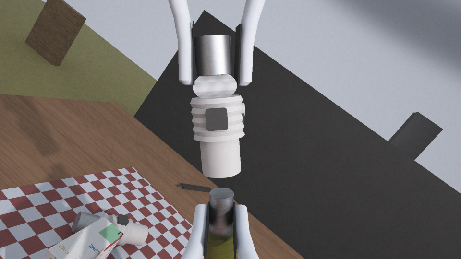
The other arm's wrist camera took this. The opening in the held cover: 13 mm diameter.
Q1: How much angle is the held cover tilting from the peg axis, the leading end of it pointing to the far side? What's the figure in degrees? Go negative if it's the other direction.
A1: -3
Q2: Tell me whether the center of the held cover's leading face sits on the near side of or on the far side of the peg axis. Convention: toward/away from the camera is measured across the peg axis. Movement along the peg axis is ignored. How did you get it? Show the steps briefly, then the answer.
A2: Leading end at (221, 171), peg at (221, 192)
Gap along the axis ≈ 10.2 mm
Pushed straight on, it lands at (221, 189)
Its miss has a component of 3.3 px to the far side
Scale that way ≈ 0.89 px/mm
Offset = 3.3 / 0.89 = 3.7 mm
=> far side
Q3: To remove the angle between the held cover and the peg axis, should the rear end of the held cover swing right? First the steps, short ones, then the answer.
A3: Leading end at (221, 171)
50 mm back along its center line: (214, 72)
If it were straight, that would be at (224, 71)
The difference has a component of 9.7 px left
At about 2.11 px/mm, that's 9.7 / 2.11 = 4.6 mm
Its rear end leans asin(4.6 / 50) = 5° that way, so its leading end points right
=> yes
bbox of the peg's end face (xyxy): [209, 187, 233, 198]
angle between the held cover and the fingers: 6°
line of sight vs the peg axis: 63°
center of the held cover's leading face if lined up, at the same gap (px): (222, 174)
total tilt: 6°
